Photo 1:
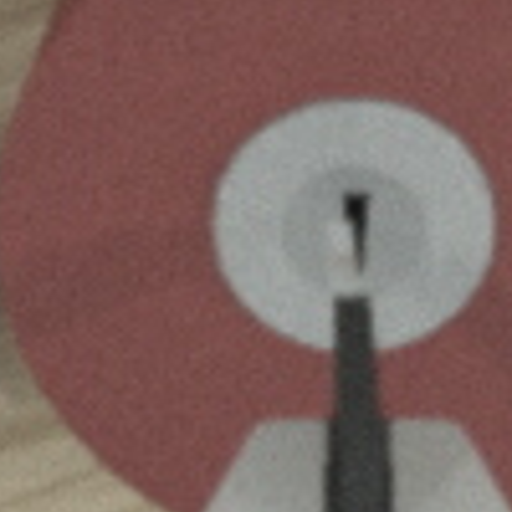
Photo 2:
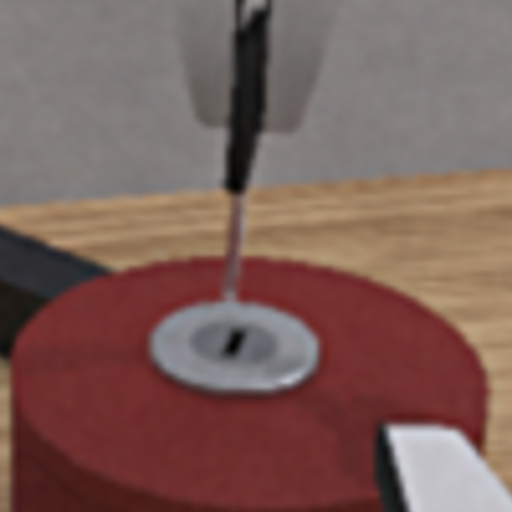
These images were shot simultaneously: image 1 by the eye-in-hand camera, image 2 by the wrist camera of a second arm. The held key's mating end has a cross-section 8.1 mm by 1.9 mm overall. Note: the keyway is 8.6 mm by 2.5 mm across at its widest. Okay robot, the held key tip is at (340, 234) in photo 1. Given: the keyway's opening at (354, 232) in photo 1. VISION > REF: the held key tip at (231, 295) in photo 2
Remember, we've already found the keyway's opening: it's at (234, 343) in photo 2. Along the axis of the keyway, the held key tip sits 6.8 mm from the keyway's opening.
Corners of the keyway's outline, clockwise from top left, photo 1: (344, 191), (370, 192), (363, 273), (338, 271)
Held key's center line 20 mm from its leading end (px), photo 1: (348, 362)
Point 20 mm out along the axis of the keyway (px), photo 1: (353, 338)
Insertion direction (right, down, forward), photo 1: [0.00, -0.44, 0.90]
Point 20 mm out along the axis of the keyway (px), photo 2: (239, 232)
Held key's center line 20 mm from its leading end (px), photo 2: (240, 188)
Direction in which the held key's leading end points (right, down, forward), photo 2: [-0.03, 0.84, 0.54]
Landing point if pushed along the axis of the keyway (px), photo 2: (229, 332)
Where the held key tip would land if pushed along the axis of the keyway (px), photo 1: (340, 201)
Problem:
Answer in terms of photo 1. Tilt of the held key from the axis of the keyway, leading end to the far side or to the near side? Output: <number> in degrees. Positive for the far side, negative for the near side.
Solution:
-5
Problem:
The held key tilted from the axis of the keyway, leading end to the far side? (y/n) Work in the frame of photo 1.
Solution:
No
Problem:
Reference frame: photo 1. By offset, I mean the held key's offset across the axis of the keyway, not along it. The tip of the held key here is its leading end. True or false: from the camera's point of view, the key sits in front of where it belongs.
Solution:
True
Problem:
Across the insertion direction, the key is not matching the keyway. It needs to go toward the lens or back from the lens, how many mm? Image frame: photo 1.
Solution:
Back from the lens, 3.2 mm.
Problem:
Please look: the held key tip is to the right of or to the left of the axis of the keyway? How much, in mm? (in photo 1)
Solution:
1.3 mm left
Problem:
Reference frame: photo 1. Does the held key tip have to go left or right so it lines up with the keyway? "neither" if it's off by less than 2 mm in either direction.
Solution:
neither
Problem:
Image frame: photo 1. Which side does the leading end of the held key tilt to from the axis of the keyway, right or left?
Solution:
Left
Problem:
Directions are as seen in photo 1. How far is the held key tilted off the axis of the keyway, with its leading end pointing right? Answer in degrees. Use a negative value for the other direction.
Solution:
-2
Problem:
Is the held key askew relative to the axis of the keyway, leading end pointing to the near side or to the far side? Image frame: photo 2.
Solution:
Far side
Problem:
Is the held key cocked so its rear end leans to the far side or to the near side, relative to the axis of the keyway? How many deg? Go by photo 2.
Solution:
5° to the near side
